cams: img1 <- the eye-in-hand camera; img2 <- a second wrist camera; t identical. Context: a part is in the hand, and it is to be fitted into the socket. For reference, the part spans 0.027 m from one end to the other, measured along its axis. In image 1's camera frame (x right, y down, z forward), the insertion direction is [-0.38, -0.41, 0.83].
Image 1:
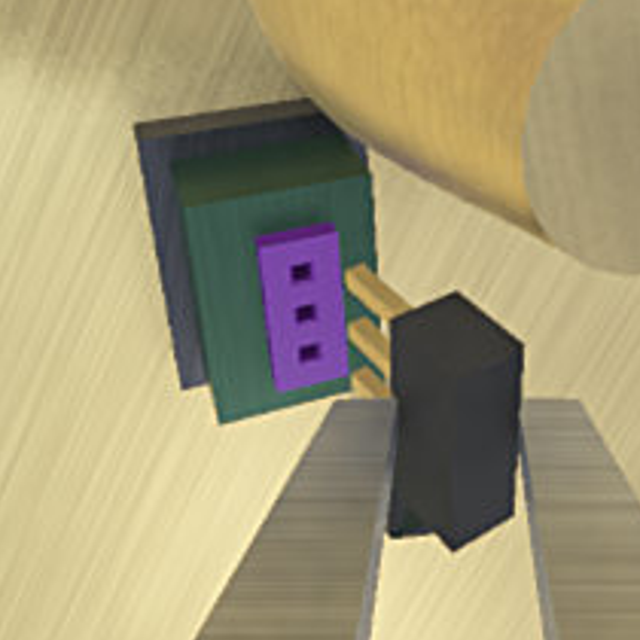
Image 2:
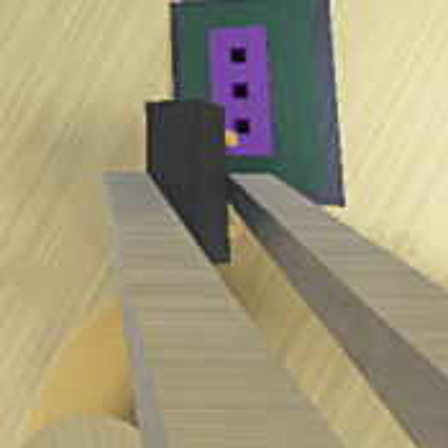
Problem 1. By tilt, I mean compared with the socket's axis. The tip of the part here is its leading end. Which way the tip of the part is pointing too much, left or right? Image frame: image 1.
It points too much to the left.
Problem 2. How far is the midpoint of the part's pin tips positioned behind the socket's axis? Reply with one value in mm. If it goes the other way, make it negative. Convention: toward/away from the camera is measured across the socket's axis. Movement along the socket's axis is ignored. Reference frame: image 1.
-19
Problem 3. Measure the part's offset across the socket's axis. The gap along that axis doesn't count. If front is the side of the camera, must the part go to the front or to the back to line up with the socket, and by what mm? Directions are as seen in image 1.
To the back, 19 mm.
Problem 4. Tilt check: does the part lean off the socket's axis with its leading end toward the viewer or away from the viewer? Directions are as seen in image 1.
toward
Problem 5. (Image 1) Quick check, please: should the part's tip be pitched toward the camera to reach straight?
No
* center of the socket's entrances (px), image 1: (306,315)
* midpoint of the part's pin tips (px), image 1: (357,327)
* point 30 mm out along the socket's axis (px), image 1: (359,429)
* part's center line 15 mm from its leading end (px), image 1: (425,393)
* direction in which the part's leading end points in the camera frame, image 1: [-0.60, -0.40, 0.70]
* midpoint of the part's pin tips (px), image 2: (231,184)
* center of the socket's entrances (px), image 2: (239,90)
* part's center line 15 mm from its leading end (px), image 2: (200,182)
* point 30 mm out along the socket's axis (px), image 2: (226,78)
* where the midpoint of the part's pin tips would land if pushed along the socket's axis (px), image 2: (245,179)
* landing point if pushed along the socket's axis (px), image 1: (294,211)
